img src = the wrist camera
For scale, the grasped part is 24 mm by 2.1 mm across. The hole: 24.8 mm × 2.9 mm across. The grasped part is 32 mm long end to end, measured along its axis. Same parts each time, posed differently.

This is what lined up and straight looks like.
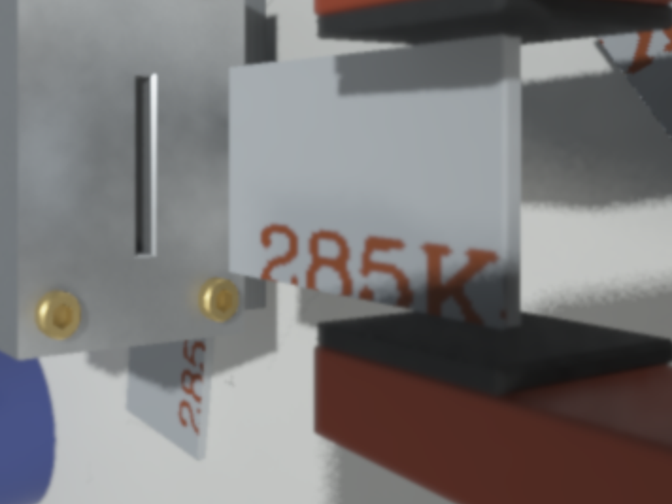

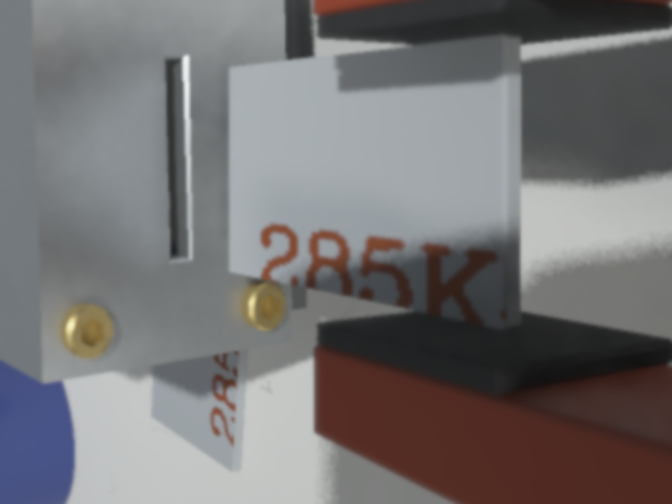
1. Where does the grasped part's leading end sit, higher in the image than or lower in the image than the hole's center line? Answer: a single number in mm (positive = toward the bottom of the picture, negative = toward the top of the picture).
+1.0

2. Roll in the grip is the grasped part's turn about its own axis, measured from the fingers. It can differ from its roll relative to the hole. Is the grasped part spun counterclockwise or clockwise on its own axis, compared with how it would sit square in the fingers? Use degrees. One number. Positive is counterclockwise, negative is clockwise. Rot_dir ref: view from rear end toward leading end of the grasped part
0

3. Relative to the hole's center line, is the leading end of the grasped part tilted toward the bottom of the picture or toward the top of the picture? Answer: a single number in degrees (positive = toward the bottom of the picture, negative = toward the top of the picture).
0

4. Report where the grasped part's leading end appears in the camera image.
(235, 169)

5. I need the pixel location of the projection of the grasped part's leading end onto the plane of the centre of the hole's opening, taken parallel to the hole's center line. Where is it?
(203, 168)

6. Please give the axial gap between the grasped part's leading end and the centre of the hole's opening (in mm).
5.6

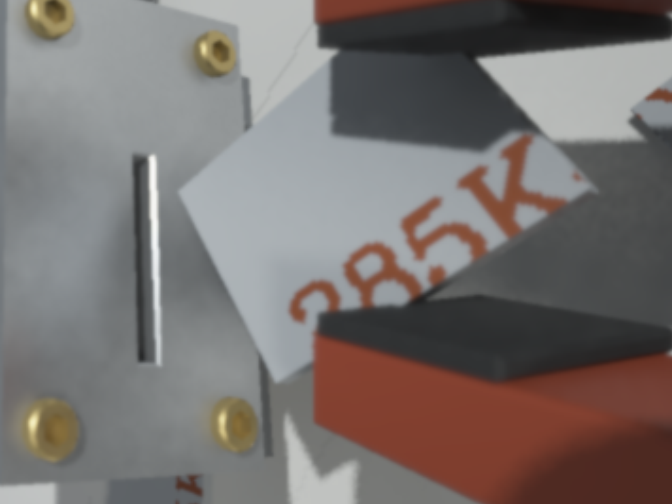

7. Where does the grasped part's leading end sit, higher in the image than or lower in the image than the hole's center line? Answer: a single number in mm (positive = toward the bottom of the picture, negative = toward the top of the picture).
+3.6

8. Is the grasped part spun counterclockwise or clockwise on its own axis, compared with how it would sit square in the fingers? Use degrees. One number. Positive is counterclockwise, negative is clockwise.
-15

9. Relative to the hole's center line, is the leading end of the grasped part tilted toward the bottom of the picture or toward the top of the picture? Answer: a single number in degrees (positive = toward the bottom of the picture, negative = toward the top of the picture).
+28

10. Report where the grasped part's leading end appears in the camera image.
(227, 281)

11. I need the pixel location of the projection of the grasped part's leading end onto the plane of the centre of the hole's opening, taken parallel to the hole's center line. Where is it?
(159, 285)

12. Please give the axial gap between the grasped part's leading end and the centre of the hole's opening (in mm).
10.8

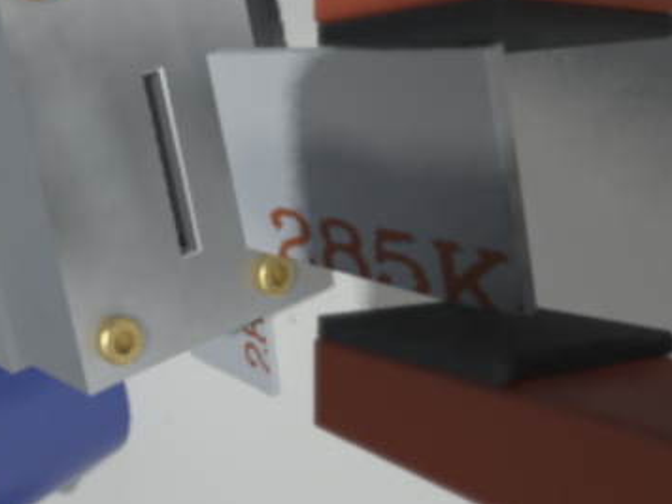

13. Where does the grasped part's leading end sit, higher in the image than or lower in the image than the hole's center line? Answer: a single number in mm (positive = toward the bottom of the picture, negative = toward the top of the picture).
-1.9

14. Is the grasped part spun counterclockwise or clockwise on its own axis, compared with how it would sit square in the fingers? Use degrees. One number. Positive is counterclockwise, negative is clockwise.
+19

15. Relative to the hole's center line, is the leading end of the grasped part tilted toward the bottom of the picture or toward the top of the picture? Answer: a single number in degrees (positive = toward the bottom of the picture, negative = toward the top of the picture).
-5

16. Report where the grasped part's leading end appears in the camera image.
(232, 150)

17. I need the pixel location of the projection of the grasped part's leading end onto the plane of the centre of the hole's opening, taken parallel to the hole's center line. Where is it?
(167, 149)

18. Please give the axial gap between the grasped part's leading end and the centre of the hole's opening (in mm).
12.1
